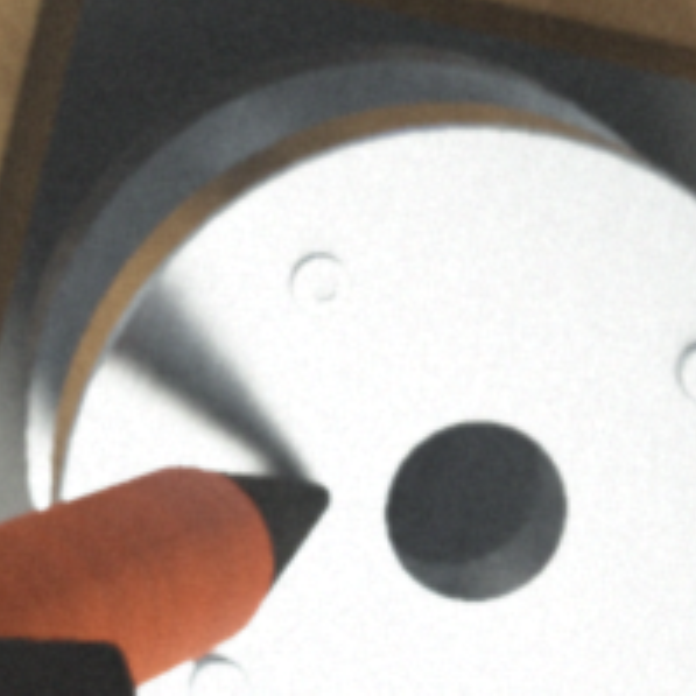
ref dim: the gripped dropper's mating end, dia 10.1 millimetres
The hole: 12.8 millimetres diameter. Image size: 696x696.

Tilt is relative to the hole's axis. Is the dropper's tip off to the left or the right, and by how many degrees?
The right, 31°
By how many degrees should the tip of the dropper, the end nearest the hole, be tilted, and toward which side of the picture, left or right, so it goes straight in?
31° to the left
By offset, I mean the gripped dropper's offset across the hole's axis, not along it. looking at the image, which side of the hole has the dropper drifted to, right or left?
left
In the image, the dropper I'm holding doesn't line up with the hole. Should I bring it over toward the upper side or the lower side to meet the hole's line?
lower
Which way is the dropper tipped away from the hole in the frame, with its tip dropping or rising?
dropping
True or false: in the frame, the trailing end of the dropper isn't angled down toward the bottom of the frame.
True
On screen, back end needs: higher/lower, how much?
Lower, 9°
